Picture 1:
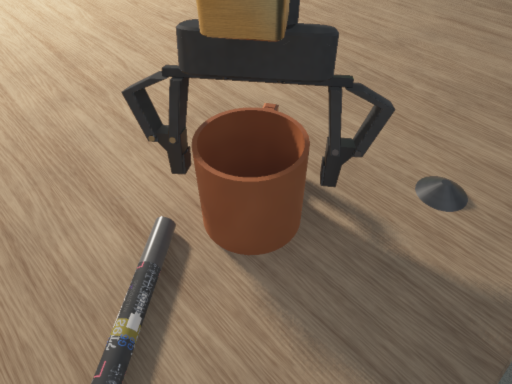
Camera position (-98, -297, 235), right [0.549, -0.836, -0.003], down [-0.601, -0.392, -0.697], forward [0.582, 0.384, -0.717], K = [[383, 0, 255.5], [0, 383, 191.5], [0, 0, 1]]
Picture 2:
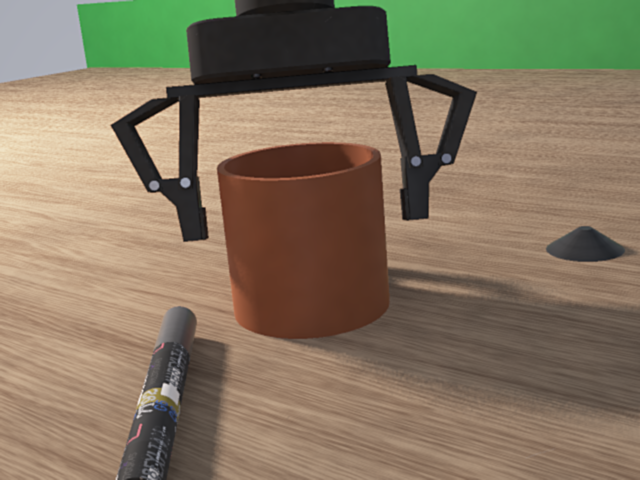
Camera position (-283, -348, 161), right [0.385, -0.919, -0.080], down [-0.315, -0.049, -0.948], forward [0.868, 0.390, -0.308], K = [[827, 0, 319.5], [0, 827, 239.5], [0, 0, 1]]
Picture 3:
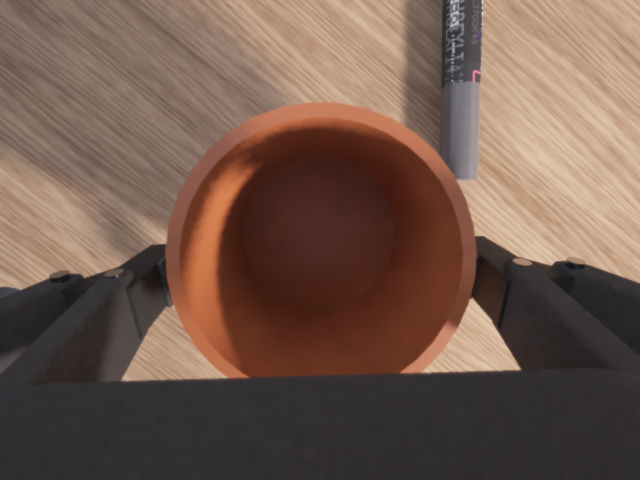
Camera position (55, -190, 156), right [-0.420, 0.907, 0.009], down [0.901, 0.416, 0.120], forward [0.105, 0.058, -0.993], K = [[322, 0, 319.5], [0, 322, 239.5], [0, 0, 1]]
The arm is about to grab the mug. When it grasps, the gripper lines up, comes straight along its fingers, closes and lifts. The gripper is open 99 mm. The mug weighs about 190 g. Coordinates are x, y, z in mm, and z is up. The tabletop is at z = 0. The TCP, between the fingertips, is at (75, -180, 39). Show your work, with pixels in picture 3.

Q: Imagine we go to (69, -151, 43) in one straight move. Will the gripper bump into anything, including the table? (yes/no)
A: Path of the gripper's tip: (318, 260) to (399, 280)
Height above the table: 39 mm to 43 mm
After 12 mm, a finger hits the mug at (207, 256).
Answer: yes
